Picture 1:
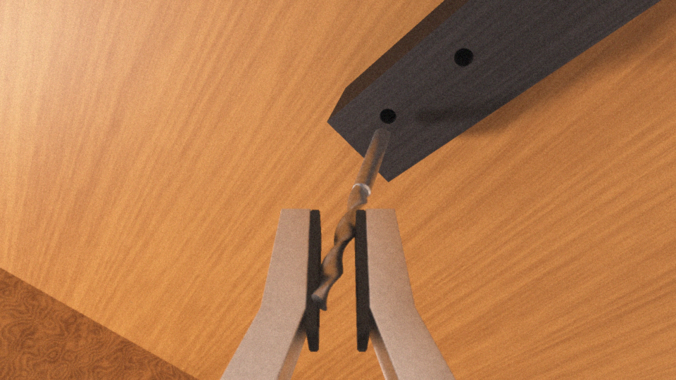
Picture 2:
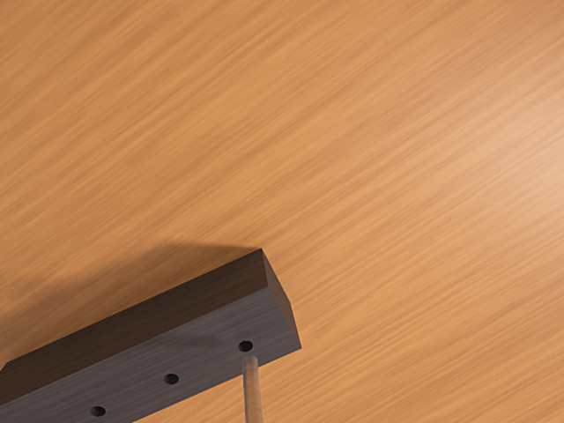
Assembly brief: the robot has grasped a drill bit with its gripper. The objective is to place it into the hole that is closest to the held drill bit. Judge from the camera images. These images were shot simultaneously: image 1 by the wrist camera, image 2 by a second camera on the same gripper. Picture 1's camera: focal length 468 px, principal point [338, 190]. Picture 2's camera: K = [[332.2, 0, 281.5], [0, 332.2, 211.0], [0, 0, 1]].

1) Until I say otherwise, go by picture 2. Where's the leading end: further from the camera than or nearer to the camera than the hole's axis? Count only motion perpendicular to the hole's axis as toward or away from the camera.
nearer
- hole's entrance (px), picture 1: [388, 116]
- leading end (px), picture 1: [382, 134]
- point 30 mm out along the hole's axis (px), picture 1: [364, 184]
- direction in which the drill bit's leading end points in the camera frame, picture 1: [0.26, -0.58, 0.77]
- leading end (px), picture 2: [249, 359]
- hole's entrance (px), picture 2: [245, 346]
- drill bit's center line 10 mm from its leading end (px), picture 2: [252, 393]
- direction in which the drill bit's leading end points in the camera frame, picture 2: [-0.15, -0.37, 0.91]
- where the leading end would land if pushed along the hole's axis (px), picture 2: [248, 341]
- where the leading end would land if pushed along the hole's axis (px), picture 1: [386, 122]
